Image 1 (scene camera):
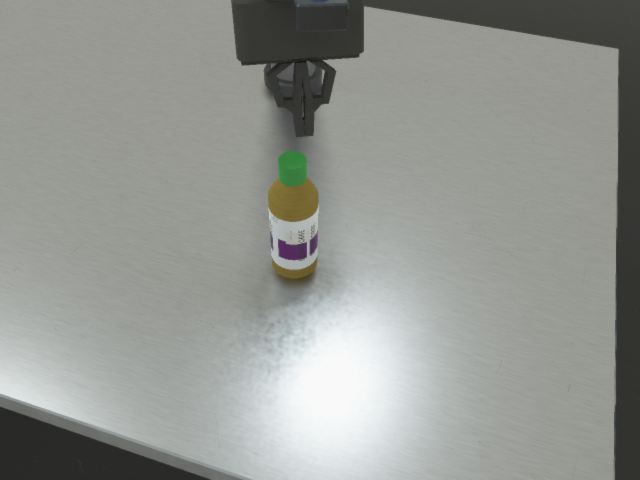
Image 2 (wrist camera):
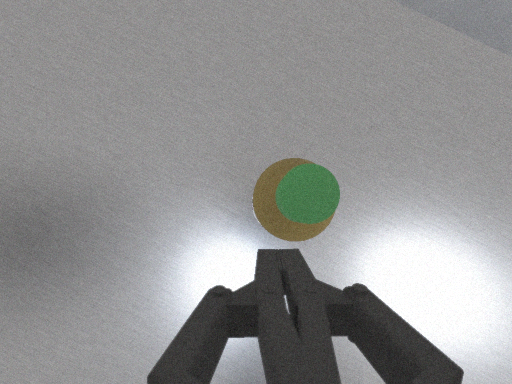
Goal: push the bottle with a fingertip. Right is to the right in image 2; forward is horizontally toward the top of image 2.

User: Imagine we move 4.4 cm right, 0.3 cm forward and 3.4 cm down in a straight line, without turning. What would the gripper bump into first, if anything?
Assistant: Nothing
